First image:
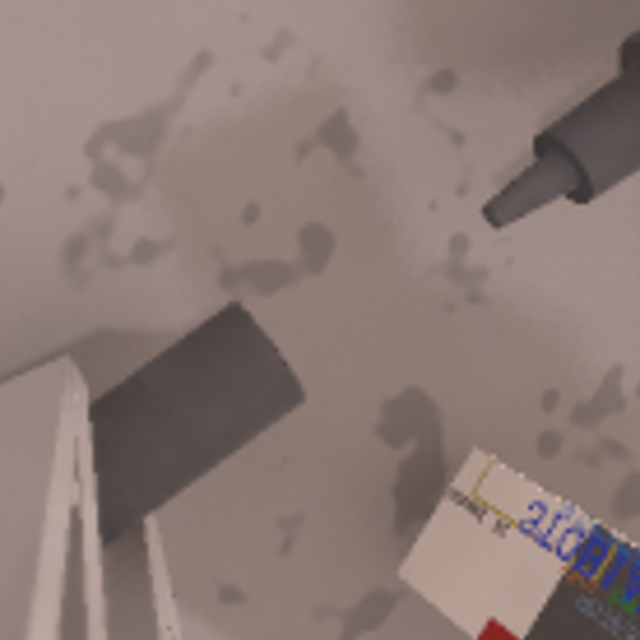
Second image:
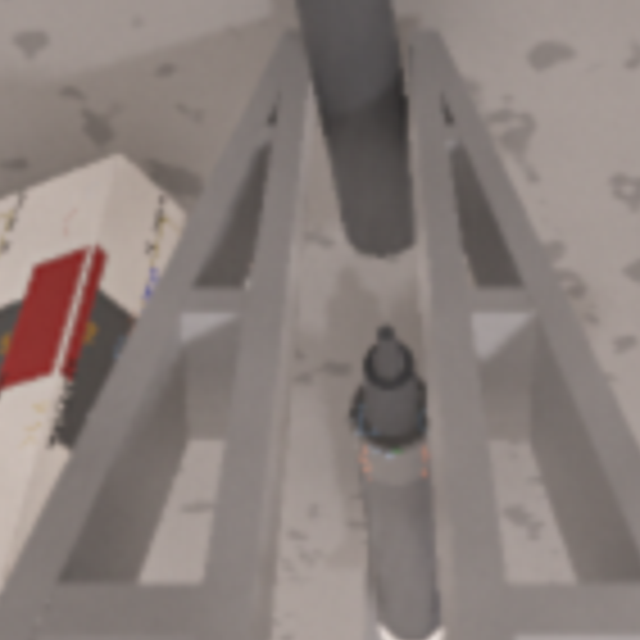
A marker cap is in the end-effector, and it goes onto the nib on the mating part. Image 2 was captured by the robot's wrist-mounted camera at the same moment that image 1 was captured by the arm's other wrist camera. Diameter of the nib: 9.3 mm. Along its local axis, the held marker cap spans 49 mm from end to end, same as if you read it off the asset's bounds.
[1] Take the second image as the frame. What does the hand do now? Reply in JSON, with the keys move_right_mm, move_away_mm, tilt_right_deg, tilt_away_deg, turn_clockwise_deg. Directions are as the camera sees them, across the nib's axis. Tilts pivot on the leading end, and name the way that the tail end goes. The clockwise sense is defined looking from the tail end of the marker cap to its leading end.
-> {"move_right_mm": -1.2, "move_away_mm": -1.1, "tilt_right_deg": 4, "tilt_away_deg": -5, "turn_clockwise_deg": 0}
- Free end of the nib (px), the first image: [490, 218]
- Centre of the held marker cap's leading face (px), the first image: [270, 349]
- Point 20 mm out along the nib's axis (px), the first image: [327, 330]
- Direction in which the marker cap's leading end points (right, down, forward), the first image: [0.81, -0.58, 0.06]
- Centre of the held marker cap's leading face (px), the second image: [384, 224]
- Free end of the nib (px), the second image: [386, 333]
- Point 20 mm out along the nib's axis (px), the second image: [379, 256]
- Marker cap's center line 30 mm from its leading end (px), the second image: [355, 64]
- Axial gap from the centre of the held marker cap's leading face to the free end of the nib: 26 mm
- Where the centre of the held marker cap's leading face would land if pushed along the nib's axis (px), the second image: [393, 326]
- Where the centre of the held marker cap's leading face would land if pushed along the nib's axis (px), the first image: [479, 206]
